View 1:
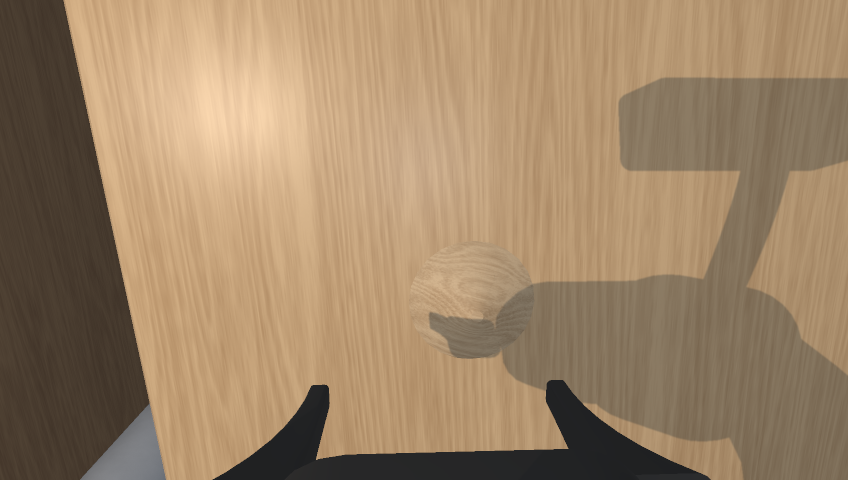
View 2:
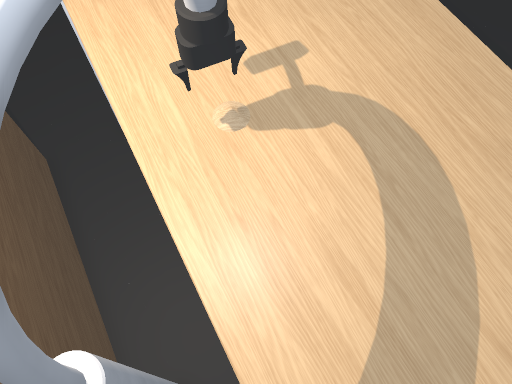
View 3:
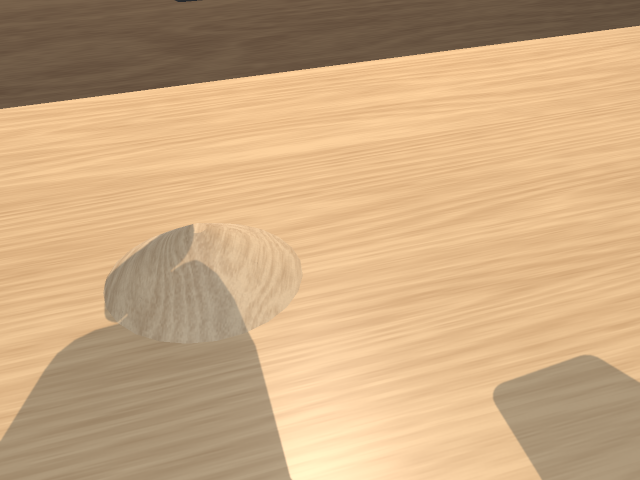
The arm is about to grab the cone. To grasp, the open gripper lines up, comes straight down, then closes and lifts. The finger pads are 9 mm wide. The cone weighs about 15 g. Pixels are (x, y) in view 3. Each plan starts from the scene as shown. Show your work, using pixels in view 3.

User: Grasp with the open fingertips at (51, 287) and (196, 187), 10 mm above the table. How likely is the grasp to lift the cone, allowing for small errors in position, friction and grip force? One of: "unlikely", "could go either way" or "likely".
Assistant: Way in: clear.
Between the pads: nothing. They close 4 mm short of it.
Answer: unlikely

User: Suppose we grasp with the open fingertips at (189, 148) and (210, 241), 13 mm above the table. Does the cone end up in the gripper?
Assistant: Way in: a finger hits the cone at (200, 233).
Answer: No.
